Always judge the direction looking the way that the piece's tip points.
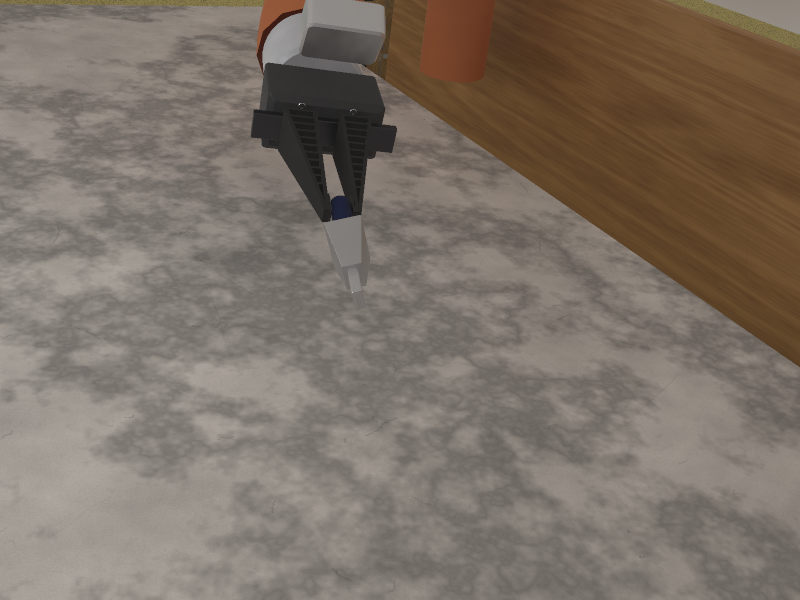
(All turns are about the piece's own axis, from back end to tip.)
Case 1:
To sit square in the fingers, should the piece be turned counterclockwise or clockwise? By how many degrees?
counterclockwise, 20.6°
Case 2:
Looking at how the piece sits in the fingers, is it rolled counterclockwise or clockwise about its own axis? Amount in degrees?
clockwise, 20.6°
